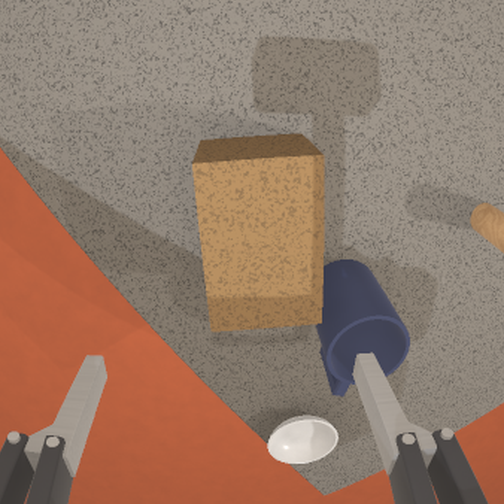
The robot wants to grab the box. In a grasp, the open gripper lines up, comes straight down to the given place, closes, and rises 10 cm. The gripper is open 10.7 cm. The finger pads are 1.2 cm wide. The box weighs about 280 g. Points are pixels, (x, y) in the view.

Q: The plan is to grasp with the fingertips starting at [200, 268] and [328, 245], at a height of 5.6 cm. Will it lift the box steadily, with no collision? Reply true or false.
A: true
